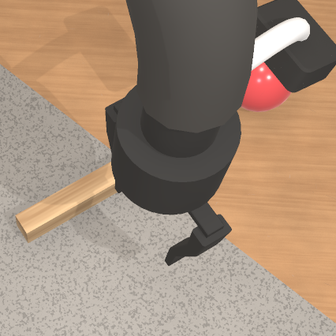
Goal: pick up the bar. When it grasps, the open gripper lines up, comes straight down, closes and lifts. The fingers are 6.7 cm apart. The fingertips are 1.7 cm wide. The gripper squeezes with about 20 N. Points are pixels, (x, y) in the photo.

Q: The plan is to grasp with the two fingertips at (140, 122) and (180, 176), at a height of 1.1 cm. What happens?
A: The fingers miss it, and close on air.
